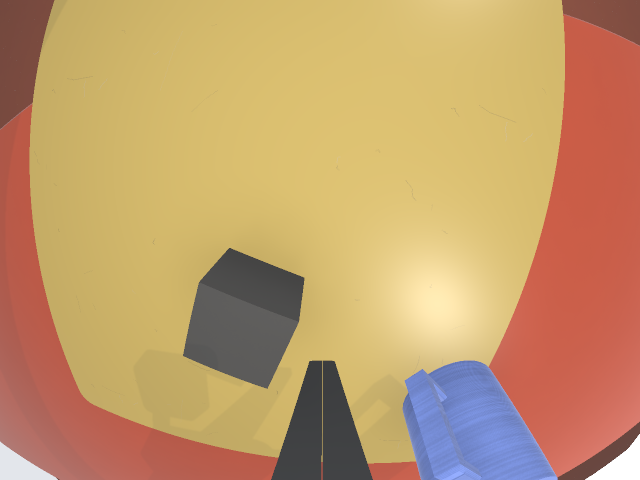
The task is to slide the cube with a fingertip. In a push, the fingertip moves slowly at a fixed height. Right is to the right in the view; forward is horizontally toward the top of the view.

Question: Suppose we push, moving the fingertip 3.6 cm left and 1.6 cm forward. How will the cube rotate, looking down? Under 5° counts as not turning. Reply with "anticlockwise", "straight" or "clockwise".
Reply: straight
